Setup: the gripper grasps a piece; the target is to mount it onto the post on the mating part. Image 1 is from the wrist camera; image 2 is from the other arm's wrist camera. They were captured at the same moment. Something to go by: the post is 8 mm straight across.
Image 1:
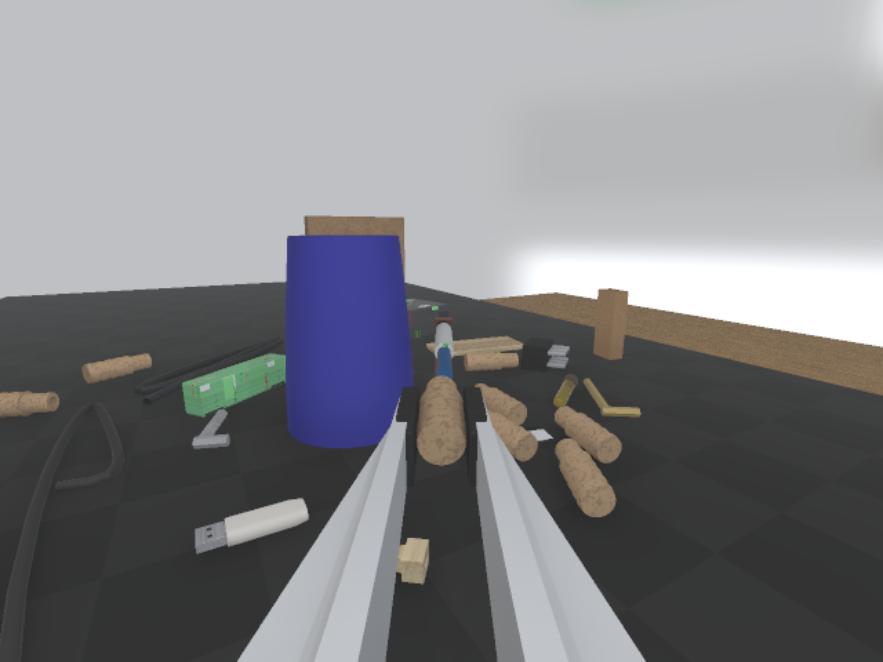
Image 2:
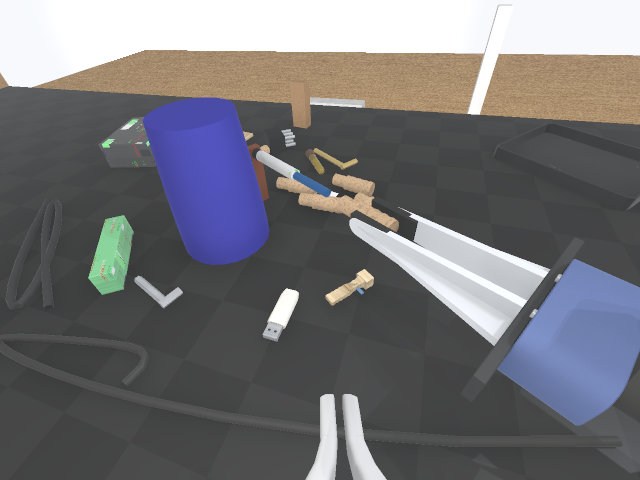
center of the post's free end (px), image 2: (327, 193)
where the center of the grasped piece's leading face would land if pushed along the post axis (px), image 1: (441, 376)
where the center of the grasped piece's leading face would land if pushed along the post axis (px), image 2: (326, 194)
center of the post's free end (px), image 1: (444, 376)
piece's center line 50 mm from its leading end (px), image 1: (441, 440)
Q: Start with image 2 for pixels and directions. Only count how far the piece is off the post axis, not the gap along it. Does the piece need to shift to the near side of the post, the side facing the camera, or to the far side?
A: far
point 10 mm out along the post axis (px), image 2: (335, 197)
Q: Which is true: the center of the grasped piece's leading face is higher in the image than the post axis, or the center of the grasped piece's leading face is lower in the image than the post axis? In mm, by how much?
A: lower, 1.0 mm
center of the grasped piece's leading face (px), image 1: (441, 390)
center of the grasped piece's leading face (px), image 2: (342, 203)
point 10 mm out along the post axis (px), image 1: (444, 383)
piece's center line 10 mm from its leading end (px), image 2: (351, 207)
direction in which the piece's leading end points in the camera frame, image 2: [-0.66, -0.48, 0.58]
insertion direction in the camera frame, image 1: [0.00, -0.22, 0.97]
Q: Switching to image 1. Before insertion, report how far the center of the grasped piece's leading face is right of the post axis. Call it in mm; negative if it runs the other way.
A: -1.6
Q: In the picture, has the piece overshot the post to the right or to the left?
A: It has overshot to the left.
